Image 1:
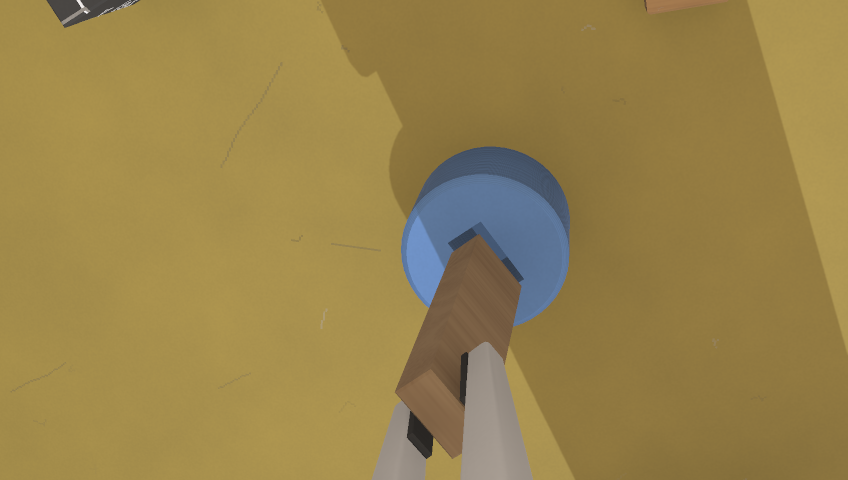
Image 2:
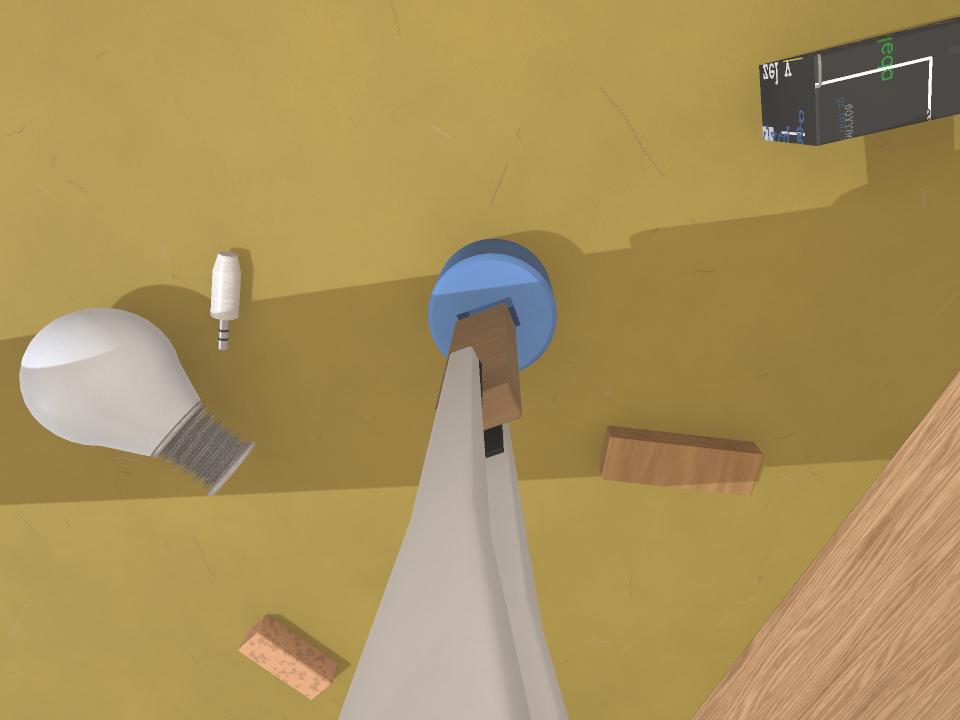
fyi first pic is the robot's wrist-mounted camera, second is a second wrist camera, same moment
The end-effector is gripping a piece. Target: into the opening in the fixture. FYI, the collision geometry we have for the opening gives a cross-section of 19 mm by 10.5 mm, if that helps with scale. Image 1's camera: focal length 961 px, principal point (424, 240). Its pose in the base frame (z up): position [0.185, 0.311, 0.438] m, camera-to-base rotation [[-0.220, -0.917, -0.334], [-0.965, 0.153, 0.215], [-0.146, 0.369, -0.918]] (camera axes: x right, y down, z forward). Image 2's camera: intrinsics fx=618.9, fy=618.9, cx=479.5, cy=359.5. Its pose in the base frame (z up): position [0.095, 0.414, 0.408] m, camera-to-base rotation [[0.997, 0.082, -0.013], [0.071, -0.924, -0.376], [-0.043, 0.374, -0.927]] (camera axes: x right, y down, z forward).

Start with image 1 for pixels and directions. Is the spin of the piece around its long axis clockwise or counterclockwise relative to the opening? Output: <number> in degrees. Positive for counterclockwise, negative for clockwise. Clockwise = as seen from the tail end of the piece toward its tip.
+2

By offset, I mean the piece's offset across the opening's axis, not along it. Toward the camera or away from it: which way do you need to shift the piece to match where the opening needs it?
Toward

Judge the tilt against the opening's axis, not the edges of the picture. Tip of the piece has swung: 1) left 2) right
2

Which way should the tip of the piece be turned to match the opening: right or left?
Left
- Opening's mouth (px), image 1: (486, 261)
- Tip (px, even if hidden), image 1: (486, 268)
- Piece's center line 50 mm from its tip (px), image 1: (457, 364)
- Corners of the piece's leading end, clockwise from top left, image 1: (454, 252), (479, 235), (519, 284), (494, 301)
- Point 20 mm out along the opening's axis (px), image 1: (478, 294)
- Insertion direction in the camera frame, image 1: [0.15, -0.37, 0.92]
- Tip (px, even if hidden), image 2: (485, 323)
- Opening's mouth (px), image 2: (488, 320)
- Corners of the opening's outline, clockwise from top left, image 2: (456, 315), (510, 296), (520, 325), (467, 342)
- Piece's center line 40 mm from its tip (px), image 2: (482, 366)
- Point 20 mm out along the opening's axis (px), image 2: (486, 340)
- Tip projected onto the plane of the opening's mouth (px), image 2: (485, 320)
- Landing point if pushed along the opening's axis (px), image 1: (487, 263)
